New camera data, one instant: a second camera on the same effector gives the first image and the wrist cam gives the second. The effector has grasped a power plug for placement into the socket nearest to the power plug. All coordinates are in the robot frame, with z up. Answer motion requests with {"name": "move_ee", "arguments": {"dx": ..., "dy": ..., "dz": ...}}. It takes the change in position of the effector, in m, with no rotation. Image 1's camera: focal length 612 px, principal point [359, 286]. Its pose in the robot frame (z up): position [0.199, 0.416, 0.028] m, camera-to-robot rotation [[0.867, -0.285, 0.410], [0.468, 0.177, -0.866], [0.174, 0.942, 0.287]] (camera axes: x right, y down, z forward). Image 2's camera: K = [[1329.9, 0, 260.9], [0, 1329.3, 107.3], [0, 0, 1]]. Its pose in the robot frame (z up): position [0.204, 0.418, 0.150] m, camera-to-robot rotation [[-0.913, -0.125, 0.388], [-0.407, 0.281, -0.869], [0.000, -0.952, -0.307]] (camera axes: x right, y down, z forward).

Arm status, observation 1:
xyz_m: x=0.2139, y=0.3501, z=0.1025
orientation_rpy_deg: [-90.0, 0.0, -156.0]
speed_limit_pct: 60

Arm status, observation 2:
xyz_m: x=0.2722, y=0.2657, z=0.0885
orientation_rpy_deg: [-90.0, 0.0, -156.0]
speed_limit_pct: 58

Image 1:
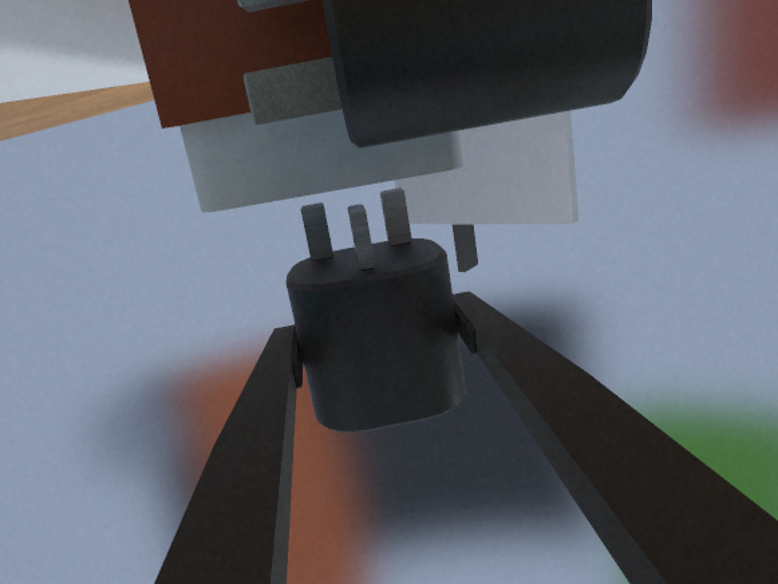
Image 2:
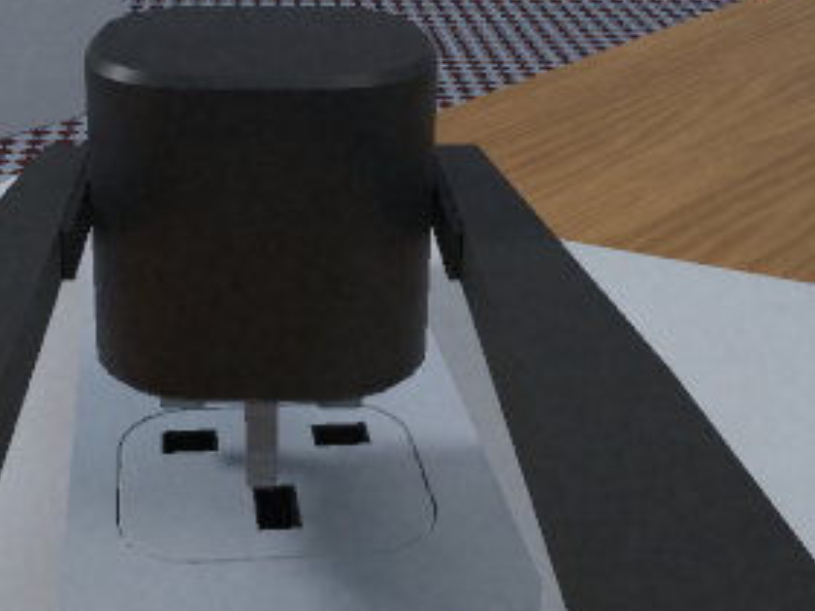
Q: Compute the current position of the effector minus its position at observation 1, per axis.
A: x=0.0583, y=-0.0844, z=-0.0140

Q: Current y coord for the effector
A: 0.2657 m
